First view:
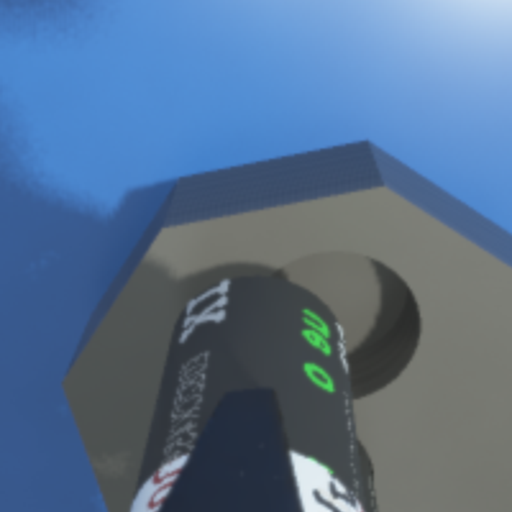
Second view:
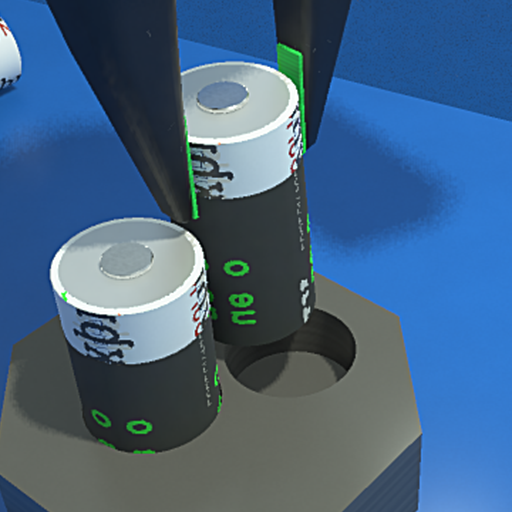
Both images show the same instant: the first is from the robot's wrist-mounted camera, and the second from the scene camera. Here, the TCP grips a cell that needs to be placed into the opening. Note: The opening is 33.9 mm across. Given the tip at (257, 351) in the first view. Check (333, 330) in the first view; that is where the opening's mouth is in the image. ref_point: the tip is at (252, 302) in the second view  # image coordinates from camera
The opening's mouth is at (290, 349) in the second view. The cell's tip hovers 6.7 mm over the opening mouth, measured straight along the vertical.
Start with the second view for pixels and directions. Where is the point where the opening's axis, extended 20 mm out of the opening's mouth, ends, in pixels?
(286, 290)

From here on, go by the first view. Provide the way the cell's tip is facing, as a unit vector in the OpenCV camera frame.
[0.06, -0.45, 0.89]

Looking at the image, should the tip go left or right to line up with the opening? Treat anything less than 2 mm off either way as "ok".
right

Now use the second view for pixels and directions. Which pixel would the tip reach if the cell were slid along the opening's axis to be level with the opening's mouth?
(253, 321)

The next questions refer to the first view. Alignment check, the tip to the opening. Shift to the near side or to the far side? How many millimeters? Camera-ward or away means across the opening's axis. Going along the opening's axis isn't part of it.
near side, 0.1 mm

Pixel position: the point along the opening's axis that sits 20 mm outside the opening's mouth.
(340, 388)

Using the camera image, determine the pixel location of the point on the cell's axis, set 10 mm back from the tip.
(255, 382)

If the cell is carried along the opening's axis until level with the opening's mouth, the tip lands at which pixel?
(258, 333)

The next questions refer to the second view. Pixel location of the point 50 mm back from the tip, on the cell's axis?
(229, 141)

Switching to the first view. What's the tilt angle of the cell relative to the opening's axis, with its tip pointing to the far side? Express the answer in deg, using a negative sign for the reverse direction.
-2

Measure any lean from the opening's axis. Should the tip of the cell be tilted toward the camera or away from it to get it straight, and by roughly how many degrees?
Away from the camera, 2°

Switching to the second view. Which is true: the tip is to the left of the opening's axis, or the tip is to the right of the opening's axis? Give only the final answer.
left

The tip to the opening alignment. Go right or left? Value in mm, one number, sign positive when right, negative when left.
8.8

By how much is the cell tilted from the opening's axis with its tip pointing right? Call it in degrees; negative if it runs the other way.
2

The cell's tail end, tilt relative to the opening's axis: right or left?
left
